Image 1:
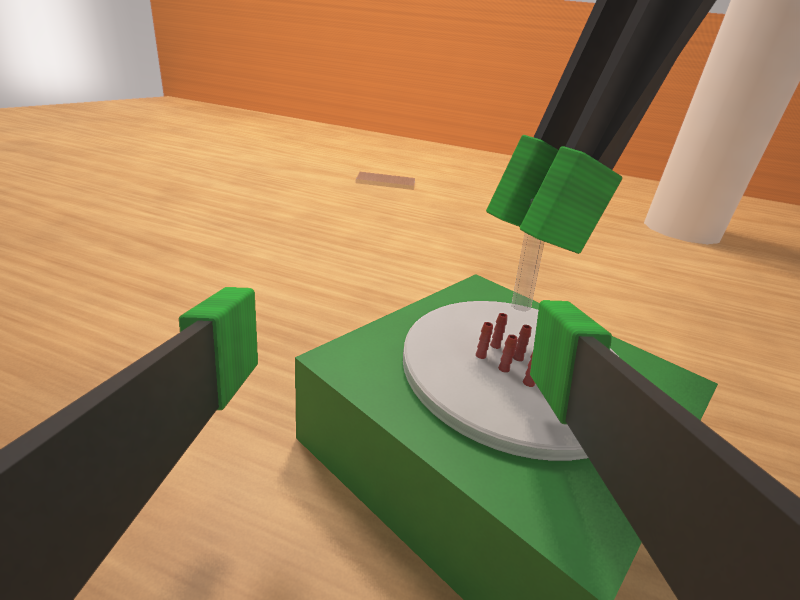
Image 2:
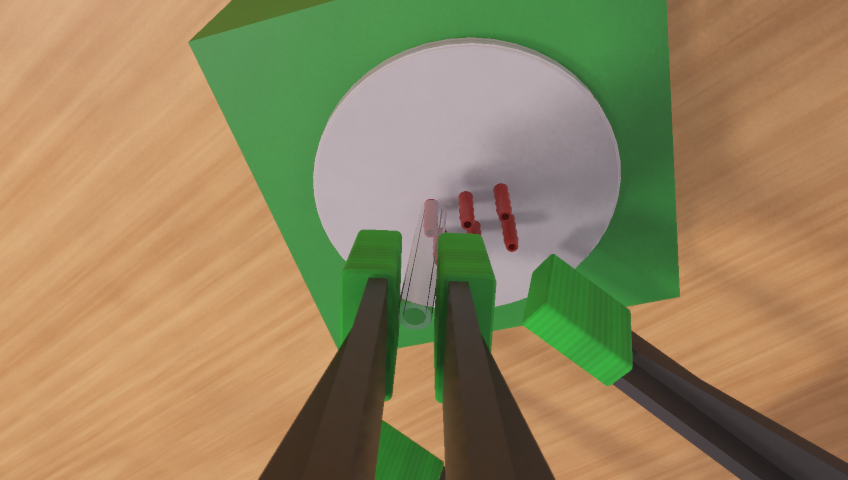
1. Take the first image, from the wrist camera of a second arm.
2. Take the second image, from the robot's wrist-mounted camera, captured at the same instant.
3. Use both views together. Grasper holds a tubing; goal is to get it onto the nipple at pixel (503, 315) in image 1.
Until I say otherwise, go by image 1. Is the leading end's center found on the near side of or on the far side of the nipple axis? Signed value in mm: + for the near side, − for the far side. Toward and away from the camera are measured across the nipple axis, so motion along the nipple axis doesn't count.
-5

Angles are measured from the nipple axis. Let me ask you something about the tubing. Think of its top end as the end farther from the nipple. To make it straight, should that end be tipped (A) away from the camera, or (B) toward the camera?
B

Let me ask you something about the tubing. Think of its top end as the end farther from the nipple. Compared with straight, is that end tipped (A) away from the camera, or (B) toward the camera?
A

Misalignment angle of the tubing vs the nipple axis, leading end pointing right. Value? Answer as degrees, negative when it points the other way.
+3.8

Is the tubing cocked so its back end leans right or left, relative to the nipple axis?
Left

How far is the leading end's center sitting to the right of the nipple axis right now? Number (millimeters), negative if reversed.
+5

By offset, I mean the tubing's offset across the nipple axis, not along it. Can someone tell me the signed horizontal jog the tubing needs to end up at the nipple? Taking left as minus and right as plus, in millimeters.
-5 mm
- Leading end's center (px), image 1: [520, 307]
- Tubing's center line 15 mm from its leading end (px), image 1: [528, 267]
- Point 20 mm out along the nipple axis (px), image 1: [516, 263]
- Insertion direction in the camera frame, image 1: [-0.10, 0.86, 0.49]
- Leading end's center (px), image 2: [433, 211]
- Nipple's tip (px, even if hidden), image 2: [430, 232]
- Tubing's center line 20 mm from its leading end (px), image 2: [424, 260]
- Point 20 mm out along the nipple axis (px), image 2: [429, 283]
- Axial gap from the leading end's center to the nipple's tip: 2 mm
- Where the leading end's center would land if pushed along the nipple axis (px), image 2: [433, 207]
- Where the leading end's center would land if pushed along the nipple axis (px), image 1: [519, 311]
